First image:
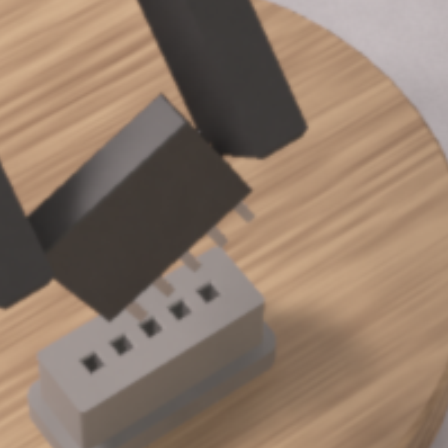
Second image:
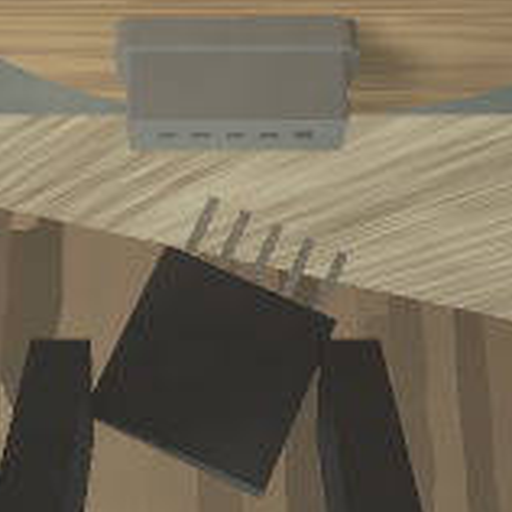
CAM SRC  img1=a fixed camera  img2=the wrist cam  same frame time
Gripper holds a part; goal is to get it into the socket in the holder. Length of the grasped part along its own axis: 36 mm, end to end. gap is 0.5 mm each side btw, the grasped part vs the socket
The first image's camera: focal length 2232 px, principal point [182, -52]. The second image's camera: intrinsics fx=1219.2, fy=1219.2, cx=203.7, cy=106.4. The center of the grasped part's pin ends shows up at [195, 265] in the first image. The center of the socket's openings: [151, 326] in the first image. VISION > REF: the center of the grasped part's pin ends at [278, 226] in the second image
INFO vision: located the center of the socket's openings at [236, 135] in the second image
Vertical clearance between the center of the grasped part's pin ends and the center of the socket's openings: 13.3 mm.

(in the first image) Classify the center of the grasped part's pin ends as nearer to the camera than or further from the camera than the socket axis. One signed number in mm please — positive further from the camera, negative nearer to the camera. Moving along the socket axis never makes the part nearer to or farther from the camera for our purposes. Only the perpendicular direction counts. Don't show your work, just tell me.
1.5
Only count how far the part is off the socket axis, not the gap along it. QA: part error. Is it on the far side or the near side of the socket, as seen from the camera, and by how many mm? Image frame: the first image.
Far side, 1.5 mm
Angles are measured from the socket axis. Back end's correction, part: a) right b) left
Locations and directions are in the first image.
a
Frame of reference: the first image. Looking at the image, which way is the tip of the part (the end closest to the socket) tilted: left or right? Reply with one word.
right
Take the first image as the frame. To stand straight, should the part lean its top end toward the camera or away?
away
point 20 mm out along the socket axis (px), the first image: [149, 247]
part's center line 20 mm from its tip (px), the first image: [143, 218]
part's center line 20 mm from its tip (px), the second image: [221, 349]
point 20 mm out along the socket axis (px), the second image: [238, 266]
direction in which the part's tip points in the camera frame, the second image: [0.42, -0.83, 0.37]
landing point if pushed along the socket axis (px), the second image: [276, 141]
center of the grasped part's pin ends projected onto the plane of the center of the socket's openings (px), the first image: [195, 317]
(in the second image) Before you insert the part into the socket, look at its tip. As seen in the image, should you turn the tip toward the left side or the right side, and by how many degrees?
The left side, 25 degrees
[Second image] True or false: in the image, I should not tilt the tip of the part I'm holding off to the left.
False
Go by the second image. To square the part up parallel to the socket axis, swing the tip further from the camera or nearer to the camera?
nearer
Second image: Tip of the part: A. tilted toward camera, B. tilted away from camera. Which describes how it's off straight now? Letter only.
B
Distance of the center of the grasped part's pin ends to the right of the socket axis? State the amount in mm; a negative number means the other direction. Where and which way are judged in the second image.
5.9
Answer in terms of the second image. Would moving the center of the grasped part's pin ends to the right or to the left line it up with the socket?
left
